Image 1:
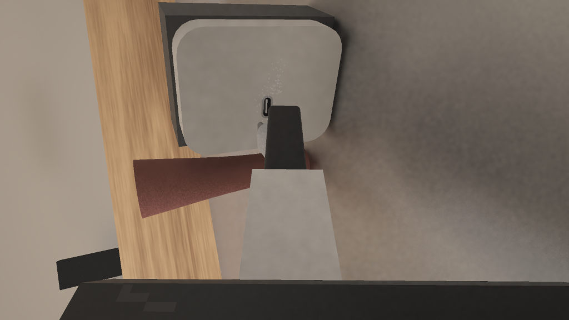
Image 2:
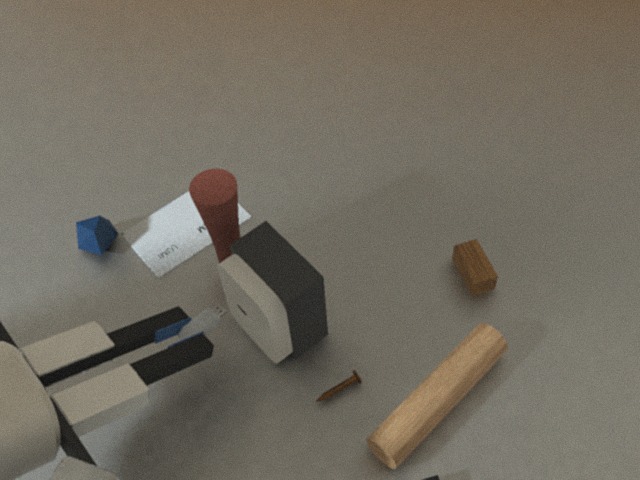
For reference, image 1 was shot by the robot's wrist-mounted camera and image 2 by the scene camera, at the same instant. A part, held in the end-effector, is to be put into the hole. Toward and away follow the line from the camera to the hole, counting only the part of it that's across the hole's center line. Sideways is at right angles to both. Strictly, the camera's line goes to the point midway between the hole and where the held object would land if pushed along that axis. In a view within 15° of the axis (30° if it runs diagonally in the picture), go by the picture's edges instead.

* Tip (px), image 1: x=260, y=130
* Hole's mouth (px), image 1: x=267, y=107
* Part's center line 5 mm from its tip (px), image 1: x=264, y=135
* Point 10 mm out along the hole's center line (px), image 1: x=274, y=116
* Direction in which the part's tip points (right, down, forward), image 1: [-0.40, -0.48, 0.78]
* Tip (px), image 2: x=223, y=307
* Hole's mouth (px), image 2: x=242, y=310
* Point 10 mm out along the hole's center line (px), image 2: x=229, y=318
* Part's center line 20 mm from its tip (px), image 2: x=199, y=326
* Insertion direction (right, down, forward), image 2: [0.77, -0.54, 0.34]
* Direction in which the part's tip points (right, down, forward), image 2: [0.73, -0.59, 0.35]
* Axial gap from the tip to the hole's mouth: 9.6 mm
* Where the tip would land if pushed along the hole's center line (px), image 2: x=235, y=299
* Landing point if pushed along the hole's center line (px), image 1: x=253, y=120
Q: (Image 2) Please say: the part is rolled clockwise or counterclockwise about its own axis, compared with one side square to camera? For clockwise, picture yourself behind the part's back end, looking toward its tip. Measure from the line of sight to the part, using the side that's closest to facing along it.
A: Counterclockwise
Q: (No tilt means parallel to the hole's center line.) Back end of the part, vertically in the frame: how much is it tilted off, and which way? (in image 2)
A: 3°, down
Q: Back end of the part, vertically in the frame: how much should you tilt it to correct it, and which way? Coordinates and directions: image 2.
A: 3°, up
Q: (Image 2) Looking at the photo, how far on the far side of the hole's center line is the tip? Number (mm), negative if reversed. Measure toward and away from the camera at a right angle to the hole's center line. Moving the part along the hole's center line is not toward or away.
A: -2.3
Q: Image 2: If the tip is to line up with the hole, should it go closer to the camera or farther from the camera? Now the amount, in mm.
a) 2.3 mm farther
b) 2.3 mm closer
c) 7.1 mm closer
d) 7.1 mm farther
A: a
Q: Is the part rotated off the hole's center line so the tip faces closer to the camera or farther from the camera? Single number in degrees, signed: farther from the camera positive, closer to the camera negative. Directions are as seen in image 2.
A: 0
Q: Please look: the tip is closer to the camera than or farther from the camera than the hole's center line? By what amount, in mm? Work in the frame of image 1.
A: 1.4 mm farther
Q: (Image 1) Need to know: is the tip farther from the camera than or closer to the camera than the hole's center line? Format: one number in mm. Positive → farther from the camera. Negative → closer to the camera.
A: 1.4
